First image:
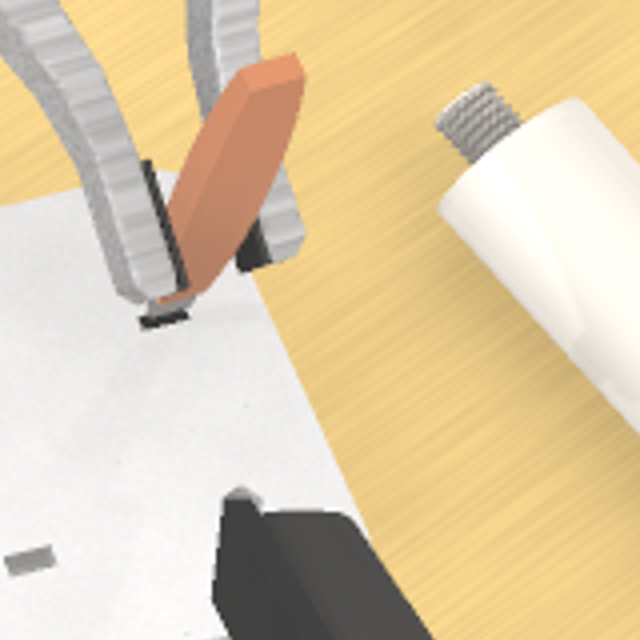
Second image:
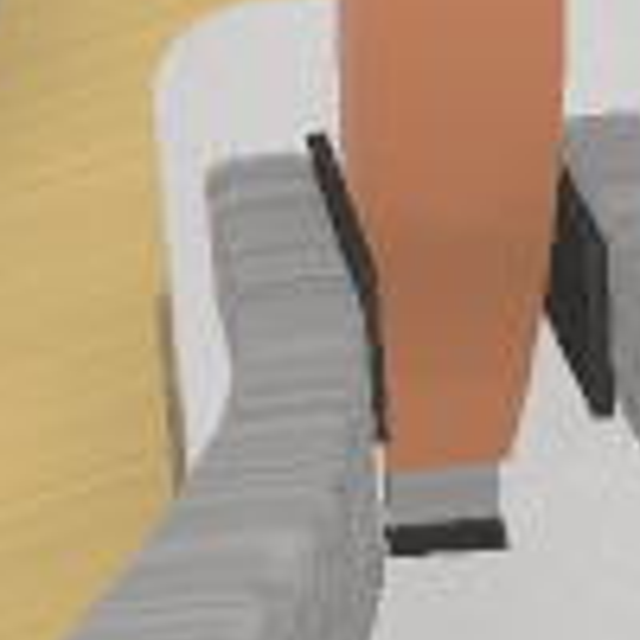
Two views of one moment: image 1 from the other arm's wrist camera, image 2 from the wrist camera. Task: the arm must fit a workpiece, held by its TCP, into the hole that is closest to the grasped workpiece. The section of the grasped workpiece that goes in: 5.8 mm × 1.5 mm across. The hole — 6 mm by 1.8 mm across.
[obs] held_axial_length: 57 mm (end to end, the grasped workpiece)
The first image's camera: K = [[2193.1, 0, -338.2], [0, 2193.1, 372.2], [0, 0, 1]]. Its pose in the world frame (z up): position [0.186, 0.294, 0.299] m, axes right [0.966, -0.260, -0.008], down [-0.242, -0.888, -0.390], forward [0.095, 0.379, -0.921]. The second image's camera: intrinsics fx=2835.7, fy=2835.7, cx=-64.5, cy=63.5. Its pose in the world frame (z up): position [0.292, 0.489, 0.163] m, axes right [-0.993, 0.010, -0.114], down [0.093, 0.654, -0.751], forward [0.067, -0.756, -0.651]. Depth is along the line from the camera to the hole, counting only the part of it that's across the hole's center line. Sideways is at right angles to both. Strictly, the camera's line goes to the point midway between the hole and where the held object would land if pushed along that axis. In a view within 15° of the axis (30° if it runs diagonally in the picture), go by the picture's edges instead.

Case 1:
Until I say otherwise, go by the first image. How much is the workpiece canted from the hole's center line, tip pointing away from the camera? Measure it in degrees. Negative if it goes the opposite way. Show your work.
If it were straight, the workpiece would be seen about 31° from end-on
It's seen about 28° from end-on
Its back end leans 31 - 28 = 3° nearer to the camera, so its tip points further from the camera
So: 3
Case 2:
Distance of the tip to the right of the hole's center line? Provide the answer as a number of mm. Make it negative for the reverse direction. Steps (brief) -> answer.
Tip at (169, 307), hole at (163, 318)
Gap along the axis ≈ 2.5 mm
Pushed straight in, it lands at (165, 317)
Its miss has a component of 1.5 px to the right
Scale that way ≈ 7.91 px/mm
Offset = 1.5 / 7.91 = 0.2 mm
So: 0.2
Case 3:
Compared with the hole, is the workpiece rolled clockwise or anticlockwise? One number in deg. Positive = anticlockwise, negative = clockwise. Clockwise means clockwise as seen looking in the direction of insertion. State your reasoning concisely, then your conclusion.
Across its tip, its midline runs from (148, 314) to (189, 301)
Matched to the hole, that would run from (147, 313) to (190, 302)
So it's rolled about 2° anticlockwise
So: 2
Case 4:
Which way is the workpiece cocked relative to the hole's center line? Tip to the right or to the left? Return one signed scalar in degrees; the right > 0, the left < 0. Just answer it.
-2
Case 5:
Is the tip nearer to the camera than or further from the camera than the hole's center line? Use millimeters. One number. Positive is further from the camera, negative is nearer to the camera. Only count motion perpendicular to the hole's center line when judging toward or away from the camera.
0.2
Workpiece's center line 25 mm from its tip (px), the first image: (209, 215)
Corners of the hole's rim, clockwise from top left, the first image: (139, 317), (183, 306), (188, 318), (143, 329)
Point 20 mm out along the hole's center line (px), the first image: (192, 239)
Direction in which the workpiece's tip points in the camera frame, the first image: [0.02, 0.41, 0.91]
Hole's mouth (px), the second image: (445, 536)
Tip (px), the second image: (441, 510)
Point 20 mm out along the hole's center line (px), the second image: (451, 298)
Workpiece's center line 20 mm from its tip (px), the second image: (445, 249)
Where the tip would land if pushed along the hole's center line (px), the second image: (440, 538)
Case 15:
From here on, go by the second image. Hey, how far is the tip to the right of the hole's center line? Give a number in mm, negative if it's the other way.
-0.3
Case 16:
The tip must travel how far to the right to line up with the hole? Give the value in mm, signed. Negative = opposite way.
0.3
